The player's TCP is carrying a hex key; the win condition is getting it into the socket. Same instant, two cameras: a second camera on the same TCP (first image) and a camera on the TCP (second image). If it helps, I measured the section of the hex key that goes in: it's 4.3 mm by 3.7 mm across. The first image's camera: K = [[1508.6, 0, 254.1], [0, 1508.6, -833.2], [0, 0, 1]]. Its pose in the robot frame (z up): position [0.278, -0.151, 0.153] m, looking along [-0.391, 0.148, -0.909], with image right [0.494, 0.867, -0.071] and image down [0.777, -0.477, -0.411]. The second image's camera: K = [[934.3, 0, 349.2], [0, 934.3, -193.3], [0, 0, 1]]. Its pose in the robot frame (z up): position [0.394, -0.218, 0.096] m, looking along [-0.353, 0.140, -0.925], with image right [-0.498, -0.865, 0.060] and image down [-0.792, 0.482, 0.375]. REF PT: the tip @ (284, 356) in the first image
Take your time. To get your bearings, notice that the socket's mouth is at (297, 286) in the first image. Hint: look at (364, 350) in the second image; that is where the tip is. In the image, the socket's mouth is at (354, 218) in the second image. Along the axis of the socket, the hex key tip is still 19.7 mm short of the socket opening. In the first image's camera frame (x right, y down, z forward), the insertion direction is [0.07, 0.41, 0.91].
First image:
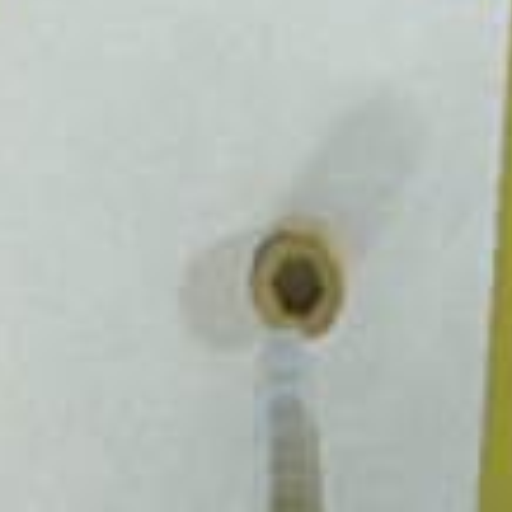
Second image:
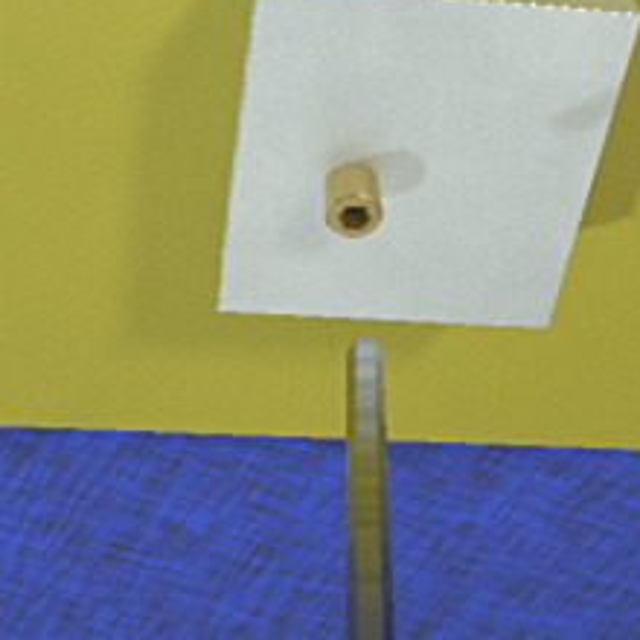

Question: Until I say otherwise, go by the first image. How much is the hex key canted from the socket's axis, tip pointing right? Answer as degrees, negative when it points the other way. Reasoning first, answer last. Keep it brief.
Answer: Tip at (284, 356)
10 mm back along its center line: (286, 426)
If it were straight, that would be at (276, 402)
The difference has a component of 9.0 px right
At about 15.09 px/mm, that's 9.0 / 15.09 = 0.6 mm
Its rear end leans asin(0.6 / 10) = 3° that way, so its tip points left
=> -3
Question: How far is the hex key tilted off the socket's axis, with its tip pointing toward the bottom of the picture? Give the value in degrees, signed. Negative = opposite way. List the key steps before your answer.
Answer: Tip at (284, 356)
10 mm back along its center line: (286, 426)
If it were straight, that would be at (276, 402)
The difference has a component of 24.8 px toward the bottom of the picture
At about 18.92 px/mm, that's 24.8 / 18.92 = 1.3 mm
Its rear end leans asin(1.3 / 10) = 7° that way, so its tip points toward the top of the picture
=> -7
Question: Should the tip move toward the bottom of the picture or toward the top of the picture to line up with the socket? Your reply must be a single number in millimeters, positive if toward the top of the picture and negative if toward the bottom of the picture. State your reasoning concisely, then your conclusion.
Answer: Tip at (284, 356), socket at (297, 286)
Gap along the axis ≈ 19.7 mm
Pushed straight in, it lands at (297, 285)
Its miss has a component of 1.6 px toward the top of the picture
Scale that way ≈ 14.45 px/mm
Offset = 1.6 / 14.45 = 0.1 mm
=> -0.1
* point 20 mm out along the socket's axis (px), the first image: (284, 359)
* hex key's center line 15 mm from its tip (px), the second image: (367, 470)
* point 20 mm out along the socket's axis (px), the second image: (365, 351)
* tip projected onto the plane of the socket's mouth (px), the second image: (354, 218)
